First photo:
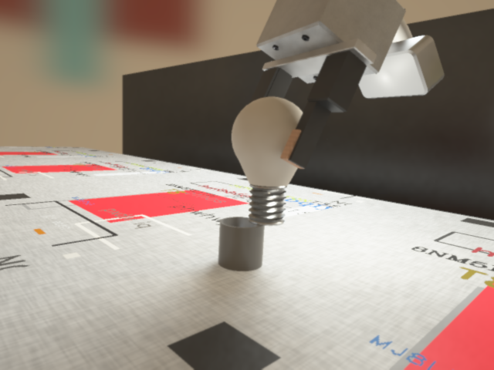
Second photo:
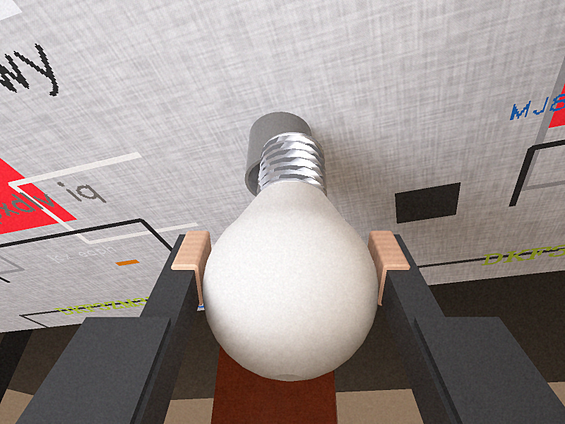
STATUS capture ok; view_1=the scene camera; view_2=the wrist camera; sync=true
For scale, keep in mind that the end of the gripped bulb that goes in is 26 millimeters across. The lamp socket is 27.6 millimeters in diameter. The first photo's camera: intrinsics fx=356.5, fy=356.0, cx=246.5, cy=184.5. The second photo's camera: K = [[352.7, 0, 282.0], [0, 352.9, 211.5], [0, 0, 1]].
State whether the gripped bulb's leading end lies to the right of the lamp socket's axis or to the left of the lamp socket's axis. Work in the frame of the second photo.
Right
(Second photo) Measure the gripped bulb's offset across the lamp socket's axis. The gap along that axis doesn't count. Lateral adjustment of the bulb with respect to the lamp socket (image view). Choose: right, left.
Left
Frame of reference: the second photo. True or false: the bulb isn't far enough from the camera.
True
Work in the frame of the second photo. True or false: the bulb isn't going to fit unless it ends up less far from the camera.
False
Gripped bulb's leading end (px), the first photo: (266, 221)
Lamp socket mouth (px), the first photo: (242, 222)
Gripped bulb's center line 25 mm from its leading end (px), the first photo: (268, 185)
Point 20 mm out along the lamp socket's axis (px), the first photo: (243, 192)
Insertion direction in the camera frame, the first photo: [-0.05, 0.99, 0.14]
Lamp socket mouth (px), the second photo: (279, 181)
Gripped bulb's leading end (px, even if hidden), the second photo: (292, 155)
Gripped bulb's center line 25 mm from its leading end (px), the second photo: (291, 203)
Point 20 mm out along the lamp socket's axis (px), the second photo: (278, 217)
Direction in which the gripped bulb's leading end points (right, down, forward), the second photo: [0.03, -0.79, 0.61]
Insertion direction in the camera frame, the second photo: [0.01, -0.79, 0.61]
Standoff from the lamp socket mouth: 0 mm
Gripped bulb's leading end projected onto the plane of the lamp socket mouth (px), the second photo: (292, 154)
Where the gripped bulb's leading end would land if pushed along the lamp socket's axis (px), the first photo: (266, 222)
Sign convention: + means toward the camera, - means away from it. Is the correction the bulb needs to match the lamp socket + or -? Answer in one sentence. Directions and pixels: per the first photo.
The correction is +.
